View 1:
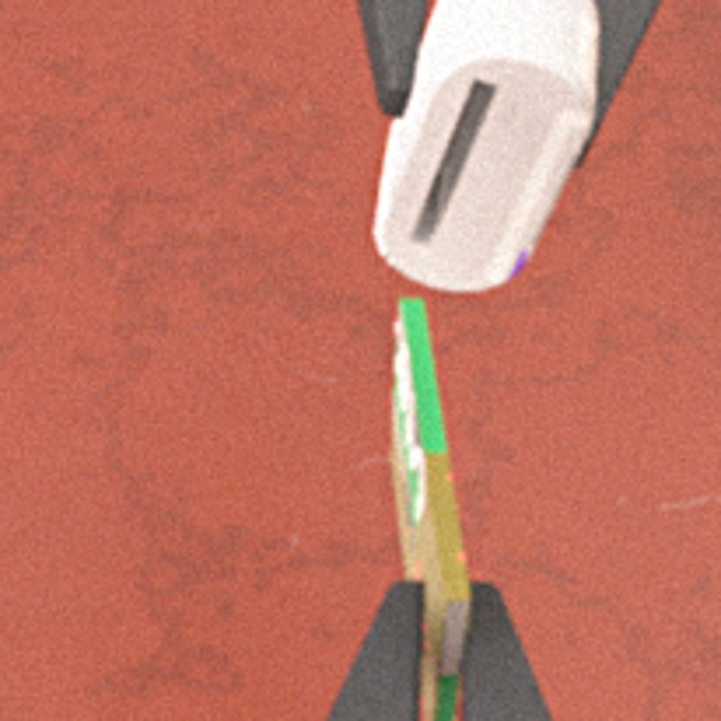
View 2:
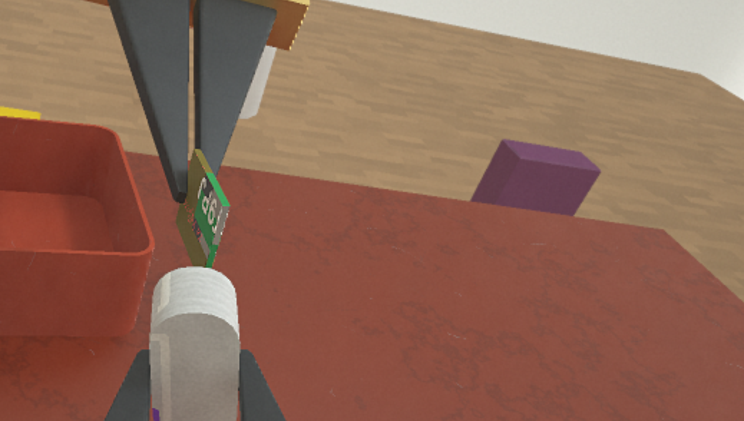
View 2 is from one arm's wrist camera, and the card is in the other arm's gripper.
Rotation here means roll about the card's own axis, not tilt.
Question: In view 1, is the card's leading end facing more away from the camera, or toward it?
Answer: away
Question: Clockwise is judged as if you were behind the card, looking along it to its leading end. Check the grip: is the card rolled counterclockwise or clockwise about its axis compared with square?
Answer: clockwise
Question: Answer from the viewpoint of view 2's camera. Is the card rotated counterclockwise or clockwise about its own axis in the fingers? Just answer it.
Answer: counterclockwise
